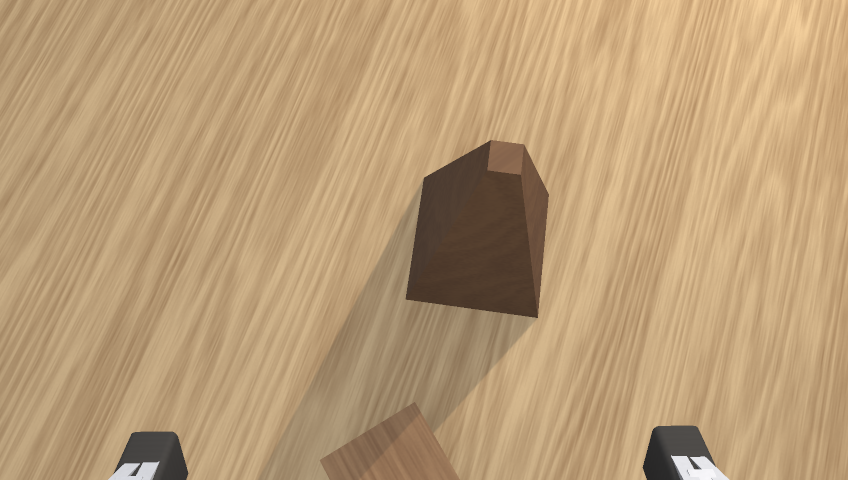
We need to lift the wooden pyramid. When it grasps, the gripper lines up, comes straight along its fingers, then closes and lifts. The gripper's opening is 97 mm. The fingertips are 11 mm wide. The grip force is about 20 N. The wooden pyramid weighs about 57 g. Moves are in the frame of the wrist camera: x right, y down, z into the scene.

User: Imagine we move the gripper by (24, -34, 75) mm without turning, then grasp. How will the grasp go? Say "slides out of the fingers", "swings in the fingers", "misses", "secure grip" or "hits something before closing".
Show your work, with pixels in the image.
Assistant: Open fingertips: (343, 272) and (644, 270)
Their height above the table: 52 mm
Way in: clear.
Between the pads: nothing. They close 8 mm short of it.
Answer: misses

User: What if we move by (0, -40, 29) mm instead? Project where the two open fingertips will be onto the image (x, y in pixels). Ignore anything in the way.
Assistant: (225, 256) and (608, 253)

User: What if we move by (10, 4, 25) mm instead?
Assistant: (262, 436) and (654, 432)

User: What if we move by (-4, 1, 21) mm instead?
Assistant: (197, 430) and (600, 425)

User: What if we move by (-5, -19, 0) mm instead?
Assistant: (160, 364) and (623, 359)

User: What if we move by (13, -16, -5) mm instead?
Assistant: (237, 379) and (718, 374)

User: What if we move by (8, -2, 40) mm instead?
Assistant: (268, 398) and (628, 395)
